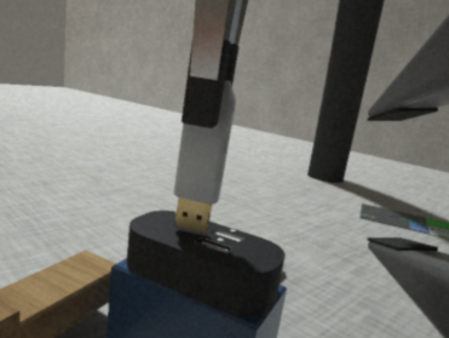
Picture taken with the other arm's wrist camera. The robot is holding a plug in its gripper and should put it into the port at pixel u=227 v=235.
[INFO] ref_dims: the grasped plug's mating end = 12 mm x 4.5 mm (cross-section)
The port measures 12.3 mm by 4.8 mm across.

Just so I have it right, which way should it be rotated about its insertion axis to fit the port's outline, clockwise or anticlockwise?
Clockwise

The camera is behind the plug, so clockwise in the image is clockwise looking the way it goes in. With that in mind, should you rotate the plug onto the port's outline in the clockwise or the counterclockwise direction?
Rotate it in the clockwise direction.

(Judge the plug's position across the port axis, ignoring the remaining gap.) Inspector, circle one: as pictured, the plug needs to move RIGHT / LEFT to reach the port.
Right

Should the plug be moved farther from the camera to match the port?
Yes

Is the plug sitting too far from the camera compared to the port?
No

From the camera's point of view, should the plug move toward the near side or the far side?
Toward the far side.
